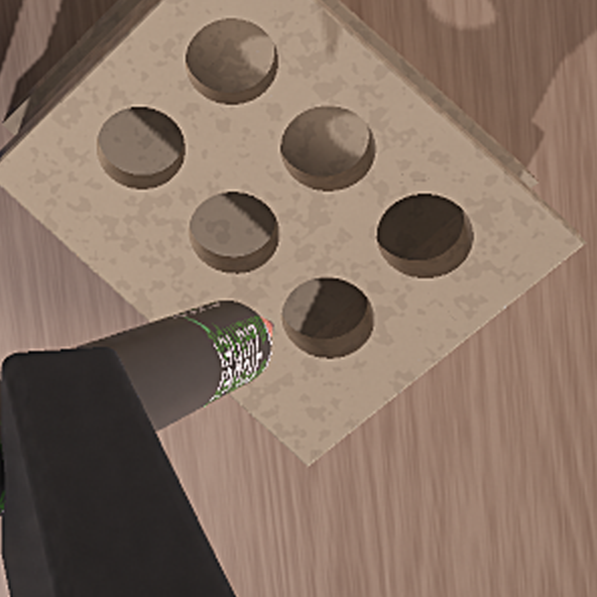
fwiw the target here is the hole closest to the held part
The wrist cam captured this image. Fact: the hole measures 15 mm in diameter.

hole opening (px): (233, 233)
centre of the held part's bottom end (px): (270, 325)
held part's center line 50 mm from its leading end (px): (162, 370)
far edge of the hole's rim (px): (241, 273)
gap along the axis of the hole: 34.4 mm
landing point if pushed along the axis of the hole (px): (253, 237)
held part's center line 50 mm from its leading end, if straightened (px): (307, 518)

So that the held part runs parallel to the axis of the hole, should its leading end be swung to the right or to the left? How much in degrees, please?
left, 15°

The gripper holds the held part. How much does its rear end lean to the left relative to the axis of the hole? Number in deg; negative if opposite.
15

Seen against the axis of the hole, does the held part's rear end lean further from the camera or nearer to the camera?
nearer

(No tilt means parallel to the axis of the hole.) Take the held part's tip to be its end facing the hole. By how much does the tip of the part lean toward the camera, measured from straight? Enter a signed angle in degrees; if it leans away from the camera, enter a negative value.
-21°

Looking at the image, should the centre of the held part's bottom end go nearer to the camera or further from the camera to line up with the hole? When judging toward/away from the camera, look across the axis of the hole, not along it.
nearer

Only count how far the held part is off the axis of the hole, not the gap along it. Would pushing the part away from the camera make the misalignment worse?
Yes
